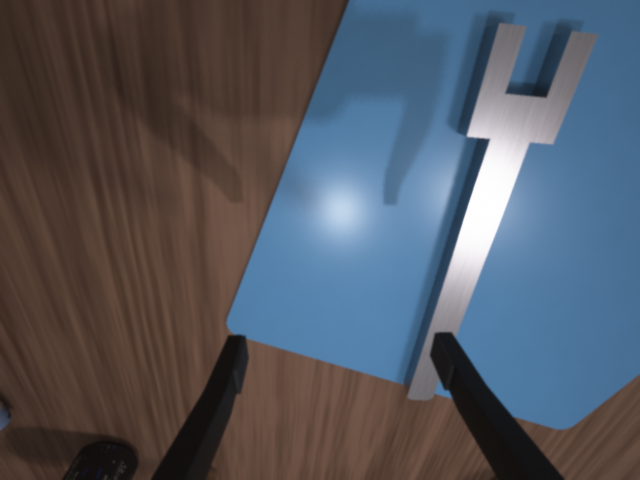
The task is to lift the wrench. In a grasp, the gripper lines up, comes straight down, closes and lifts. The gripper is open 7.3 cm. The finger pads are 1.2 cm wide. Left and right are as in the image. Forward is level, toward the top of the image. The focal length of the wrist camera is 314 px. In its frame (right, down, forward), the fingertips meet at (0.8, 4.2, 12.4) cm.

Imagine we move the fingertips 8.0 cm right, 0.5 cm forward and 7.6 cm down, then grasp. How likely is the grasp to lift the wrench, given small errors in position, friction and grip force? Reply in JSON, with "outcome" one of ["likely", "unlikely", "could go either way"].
{"outcome": "likely"}
